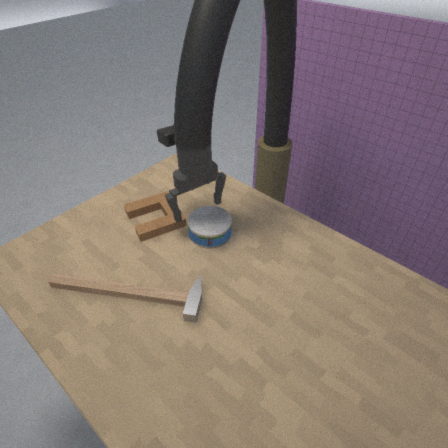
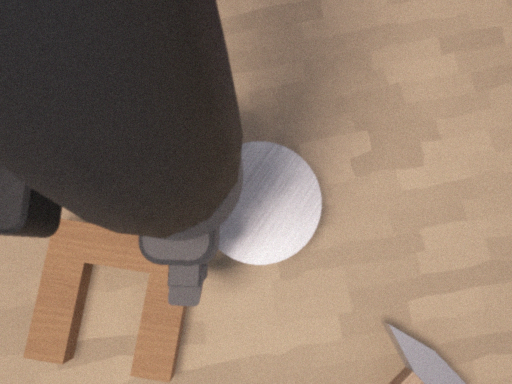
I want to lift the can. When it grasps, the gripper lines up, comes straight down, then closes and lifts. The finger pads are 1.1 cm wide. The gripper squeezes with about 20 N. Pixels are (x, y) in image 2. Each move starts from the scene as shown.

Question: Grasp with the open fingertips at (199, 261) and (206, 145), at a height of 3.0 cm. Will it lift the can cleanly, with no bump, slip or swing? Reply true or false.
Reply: false

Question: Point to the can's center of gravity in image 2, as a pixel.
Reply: (259, 204)

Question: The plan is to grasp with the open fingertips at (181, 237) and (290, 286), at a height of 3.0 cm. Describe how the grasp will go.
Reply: A finger catches its edge, and pushes it aside.
